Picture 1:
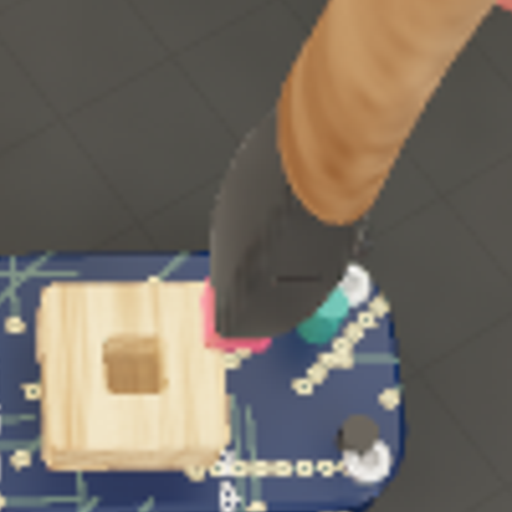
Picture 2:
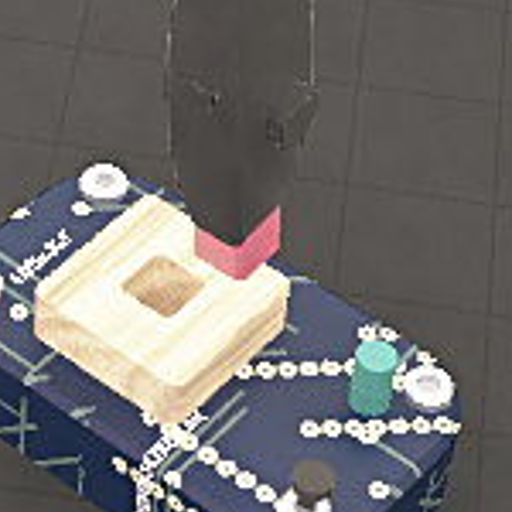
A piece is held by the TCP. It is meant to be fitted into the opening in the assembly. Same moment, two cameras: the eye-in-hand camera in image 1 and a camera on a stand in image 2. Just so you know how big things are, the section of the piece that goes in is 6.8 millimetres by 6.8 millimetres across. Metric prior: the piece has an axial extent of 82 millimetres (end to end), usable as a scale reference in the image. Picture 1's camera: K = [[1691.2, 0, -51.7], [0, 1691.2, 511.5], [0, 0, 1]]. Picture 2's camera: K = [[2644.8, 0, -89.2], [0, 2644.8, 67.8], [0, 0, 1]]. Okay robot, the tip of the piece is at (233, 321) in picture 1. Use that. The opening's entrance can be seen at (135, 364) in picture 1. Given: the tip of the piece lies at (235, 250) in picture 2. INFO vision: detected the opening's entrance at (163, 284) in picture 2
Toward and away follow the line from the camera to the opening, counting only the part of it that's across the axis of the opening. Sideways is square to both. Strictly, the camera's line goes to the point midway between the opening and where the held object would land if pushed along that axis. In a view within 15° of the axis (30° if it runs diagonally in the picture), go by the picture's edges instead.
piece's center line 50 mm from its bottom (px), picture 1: (347, 106)
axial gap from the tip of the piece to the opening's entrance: 12.2 mm

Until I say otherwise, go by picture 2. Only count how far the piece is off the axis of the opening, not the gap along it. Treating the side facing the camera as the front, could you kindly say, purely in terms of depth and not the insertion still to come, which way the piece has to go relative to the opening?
Toward the back
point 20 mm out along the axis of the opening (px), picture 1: (160, 286)
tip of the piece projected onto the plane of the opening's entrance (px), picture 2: (225, 328)
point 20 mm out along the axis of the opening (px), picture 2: (176, 152)
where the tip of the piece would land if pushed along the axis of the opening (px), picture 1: (213, 366)
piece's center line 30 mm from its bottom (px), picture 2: (240, 46)
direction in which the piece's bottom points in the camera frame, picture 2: [0.07, 0.69, 0.72]

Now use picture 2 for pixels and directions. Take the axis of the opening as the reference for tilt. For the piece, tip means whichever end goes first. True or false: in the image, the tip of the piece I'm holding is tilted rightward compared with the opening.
True

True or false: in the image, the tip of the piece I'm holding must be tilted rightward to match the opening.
False

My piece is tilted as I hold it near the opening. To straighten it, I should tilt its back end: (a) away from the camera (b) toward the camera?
a

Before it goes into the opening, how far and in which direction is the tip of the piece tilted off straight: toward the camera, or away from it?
3.8° away from the camera
